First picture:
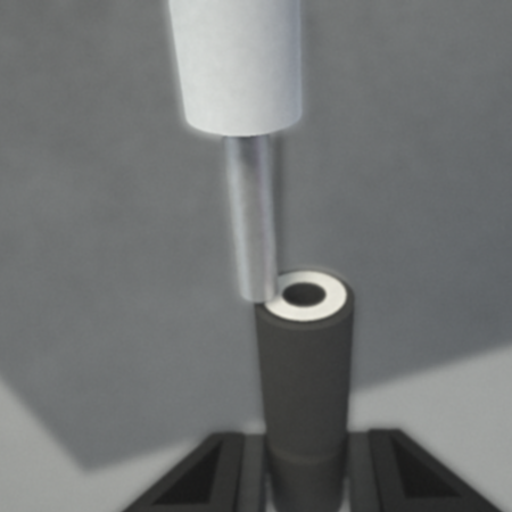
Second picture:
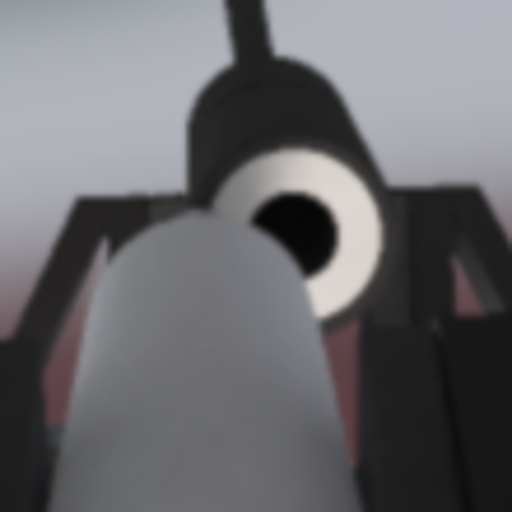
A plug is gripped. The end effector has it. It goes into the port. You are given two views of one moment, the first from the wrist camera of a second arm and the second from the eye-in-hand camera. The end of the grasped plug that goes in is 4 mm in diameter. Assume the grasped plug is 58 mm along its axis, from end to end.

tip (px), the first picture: (259, 295)
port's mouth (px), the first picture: (304, 294)
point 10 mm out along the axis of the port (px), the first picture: (302, 204)
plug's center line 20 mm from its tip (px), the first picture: (242, 88)
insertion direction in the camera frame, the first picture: [-0.01, 0.77, 0.64]
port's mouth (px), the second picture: (293, 236)
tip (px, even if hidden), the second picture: (200, 247)
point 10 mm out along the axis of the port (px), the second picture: (303, 277)
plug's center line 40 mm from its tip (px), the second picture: (204, 479)
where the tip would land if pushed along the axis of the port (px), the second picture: (200, 246)
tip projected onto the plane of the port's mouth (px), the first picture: (259, 297)
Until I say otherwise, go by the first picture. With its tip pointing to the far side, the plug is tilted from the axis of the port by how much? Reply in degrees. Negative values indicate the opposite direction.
0
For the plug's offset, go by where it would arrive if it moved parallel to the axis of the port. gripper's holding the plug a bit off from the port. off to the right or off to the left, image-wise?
to the left
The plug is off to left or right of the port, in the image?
Left
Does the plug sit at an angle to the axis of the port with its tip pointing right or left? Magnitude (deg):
0°
